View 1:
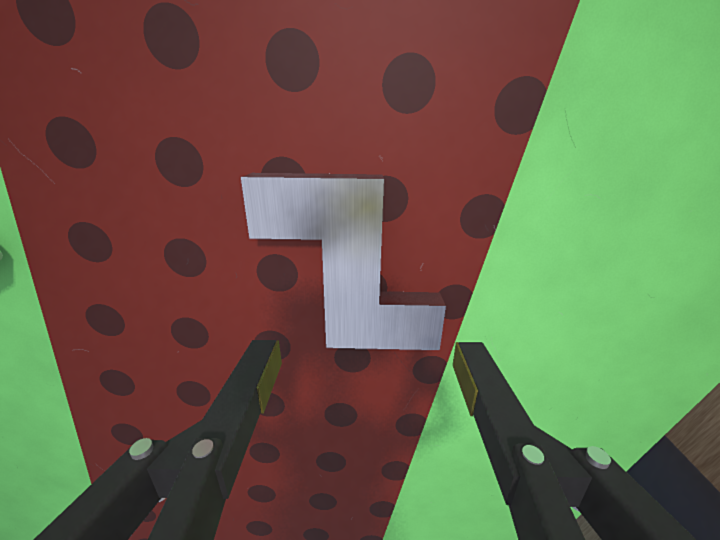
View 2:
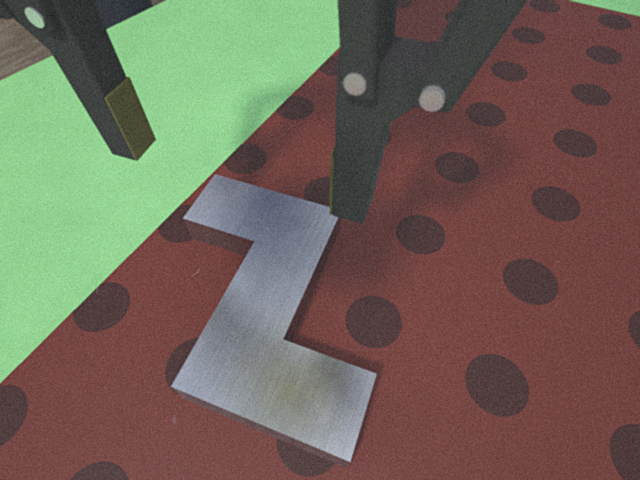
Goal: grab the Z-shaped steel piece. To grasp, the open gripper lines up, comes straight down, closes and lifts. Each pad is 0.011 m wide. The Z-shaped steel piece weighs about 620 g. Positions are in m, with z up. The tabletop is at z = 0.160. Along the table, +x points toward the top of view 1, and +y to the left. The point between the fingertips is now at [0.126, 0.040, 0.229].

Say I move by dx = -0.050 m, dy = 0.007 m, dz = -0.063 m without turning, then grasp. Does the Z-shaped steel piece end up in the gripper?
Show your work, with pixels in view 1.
Open fingertips: [302, 351] and [407, 352]
Their height above the table: 0.007 m
Way in: clear.
Between the pads: nothing. They close 0.004 m to the side of it.
Answer: No.
